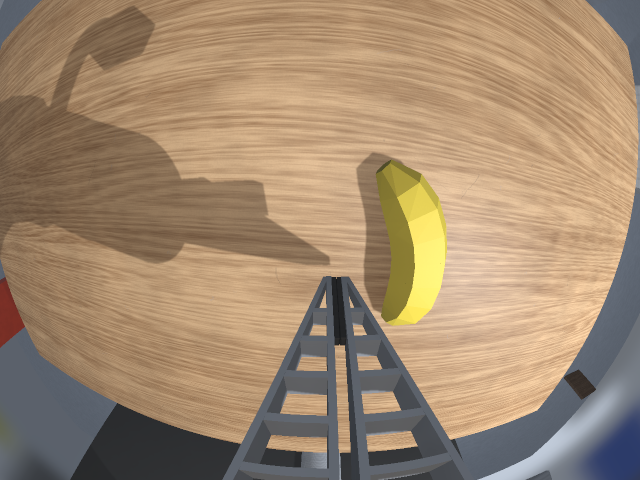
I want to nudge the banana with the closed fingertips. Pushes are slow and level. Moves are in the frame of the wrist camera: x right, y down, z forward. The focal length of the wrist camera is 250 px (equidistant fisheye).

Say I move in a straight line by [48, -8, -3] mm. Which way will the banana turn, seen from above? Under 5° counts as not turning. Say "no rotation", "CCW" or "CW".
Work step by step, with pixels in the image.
The push goes from [335, 280] to [429, 262].
In the image, it goes mostly right.
The center of mass is at [413, 254].
The push's line passes below the center of mass.
Pushing right, below the center of mass, turns it counterclockwise.
Answer: CCW
